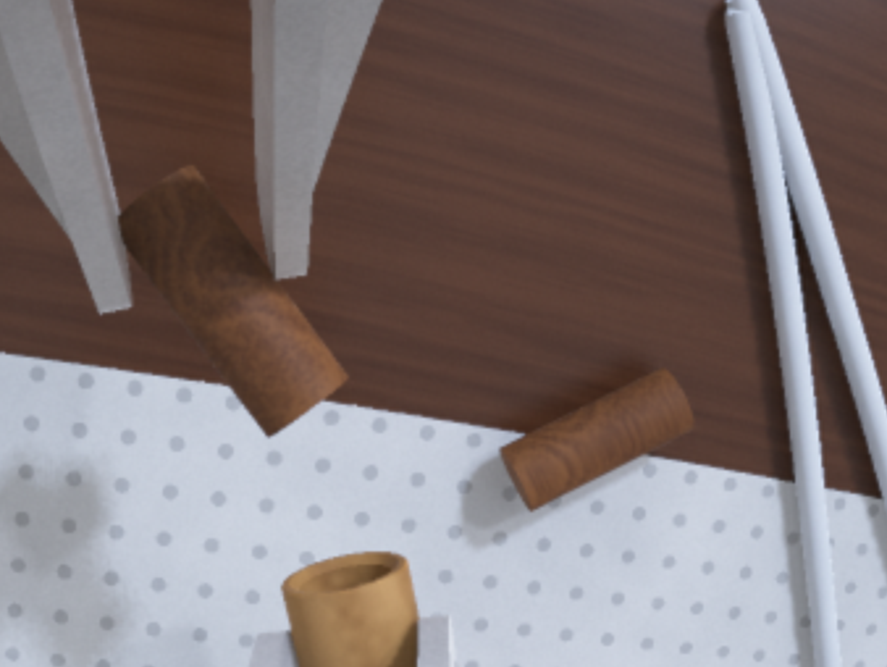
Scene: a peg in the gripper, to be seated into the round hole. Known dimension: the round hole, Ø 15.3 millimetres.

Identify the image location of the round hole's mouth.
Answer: [344, 571]
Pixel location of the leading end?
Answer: [307, 407]
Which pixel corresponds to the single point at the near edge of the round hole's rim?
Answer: [346, 585]
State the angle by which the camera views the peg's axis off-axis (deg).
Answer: 86°
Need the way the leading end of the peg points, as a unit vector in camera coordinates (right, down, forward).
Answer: [0.56, 0.77, 0.28]
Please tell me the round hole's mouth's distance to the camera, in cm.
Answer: 17.9 cm
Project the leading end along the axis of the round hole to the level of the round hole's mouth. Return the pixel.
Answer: [345, 589]
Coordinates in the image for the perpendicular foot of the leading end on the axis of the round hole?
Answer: [308, 398]
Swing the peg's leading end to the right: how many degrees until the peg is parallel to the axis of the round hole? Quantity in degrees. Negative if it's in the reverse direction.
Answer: -26
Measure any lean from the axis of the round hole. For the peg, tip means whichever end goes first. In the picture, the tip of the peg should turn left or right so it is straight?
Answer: left
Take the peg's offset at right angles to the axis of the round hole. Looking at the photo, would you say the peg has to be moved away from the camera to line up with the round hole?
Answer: Yes
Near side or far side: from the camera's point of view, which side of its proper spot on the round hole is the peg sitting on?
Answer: Near side
